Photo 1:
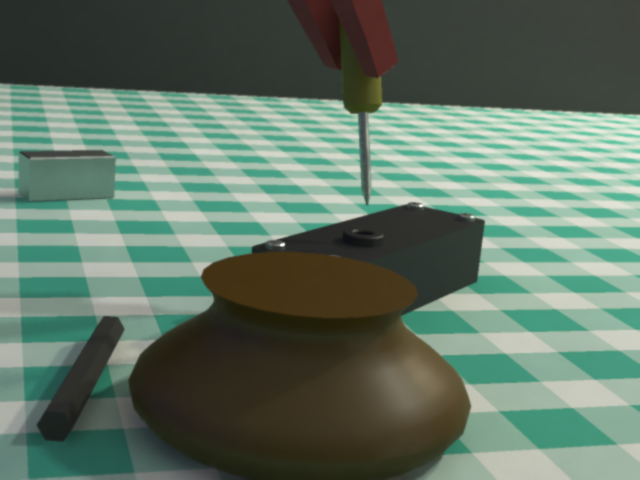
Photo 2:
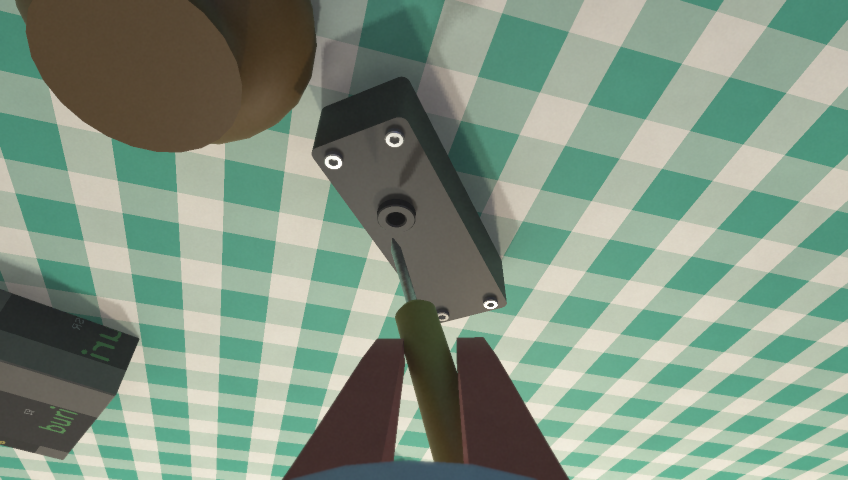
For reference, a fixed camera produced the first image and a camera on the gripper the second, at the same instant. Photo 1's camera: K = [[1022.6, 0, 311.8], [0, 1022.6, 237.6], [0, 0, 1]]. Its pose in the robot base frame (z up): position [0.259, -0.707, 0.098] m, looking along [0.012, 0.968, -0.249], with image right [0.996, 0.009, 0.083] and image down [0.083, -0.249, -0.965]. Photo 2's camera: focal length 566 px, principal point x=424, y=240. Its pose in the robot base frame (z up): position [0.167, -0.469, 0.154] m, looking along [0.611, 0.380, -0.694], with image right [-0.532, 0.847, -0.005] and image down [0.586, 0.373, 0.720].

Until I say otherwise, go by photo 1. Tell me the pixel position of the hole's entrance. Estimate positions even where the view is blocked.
x=363, y=232
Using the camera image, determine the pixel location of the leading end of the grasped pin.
x=367, y=205
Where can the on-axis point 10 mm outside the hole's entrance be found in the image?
x=366, y=199
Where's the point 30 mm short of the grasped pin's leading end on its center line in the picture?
x=362, y=104
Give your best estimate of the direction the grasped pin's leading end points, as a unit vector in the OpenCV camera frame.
[0.05, 1.00, 0.03]
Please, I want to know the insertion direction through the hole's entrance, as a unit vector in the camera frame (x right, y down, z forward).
[-0.08, 0.96, 0.25]
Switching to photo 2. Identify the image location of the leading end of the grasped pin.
x=392, y=238
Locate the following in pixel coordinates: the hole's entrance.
x=396, y=219
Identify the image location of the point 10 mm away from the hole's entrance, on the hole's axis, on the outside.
x=394, y=242
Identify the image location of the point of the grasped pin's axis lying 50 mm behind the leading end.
x=435, y=379
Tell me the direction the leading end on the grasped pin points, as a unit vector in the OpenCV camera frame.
[-0.25, -0.70, 0.67]
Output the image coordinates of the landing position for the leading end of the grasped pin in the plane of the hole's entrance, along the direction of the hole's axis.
x=393, y=219
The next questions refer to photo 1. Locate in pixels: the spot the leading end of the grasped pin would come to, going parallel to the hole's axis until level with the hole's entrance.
x=364, y=232
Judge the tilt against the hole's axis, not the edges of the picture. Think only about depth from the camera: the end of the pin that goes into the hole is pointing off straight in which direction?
Toward the camera
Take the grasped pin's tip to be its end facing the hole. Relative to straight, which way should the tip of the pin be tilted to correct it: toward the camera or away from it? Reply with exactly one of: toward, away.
away
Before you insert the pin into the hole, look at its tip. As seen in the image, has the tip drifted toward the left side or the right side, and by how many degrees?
The right side, 8.3 degrees
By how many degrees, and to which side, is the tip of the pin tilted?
8.3° to the right
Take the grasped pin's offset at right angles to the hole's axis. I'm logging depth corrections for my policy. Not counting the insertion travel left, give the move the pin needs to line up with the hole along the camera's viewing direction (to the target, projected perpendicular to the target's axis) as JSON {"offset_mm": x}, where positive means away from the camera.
{"offset_mm": 0.7}
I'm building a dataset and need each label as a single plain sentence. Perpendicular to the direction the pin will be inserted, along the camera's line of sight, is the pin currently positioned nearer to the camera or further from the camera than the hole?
It is positioned nearer to the camera.
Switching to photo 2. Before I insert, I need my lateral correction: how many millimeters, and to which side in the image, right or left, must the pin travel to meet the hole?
0.8 mm, right
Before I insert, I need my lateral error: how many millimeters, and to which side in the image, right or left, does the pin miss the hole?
0.8 mm, left
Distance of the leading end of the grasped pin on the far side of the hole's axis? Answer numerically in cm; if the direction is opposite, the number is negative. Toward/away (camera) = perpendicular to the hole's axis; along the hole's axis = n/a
-0.01
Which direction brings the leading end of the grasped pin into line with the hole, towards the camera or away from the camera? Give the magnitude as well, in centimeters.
Away, 0.01 cm
